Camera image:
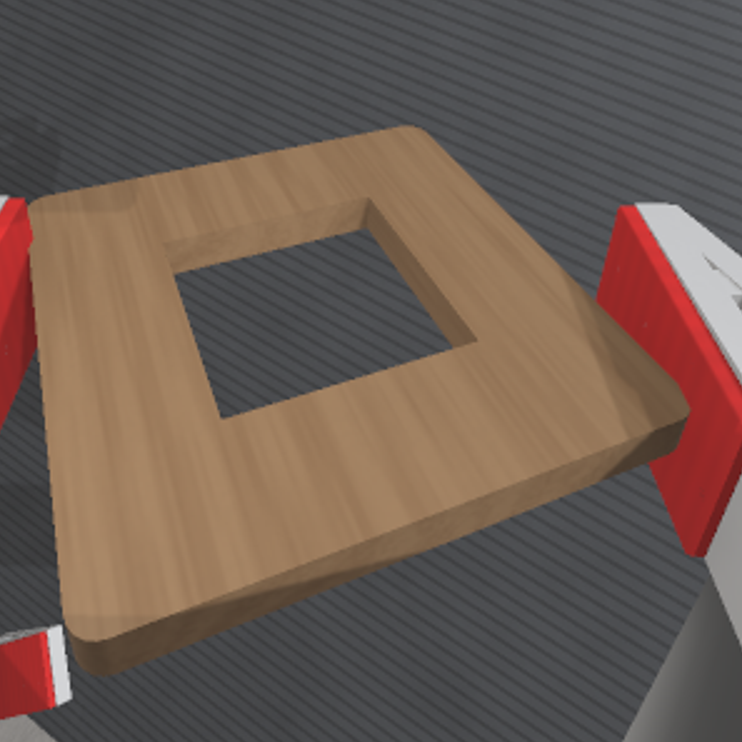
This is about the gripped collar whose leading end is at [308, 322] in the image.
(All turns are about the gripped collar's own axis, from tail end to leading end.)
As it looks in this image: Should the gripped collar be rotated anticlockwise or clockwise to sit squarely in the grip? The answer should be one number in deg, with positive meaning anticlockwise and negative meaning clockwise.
-22
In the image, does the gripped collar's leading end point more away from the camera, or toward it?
away
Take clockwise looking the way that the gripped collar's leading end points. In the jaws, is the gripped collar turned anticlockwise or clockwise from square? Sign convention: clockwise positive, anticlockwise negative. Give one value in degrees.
-22
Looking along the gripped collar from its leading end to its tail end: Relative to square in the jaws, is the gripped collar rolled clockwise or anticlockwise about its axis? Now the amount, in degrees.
clockwise, 22°
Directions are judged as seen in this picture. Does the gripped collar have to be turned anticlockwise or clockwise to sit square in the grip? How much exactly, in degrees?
clockwise, 22°
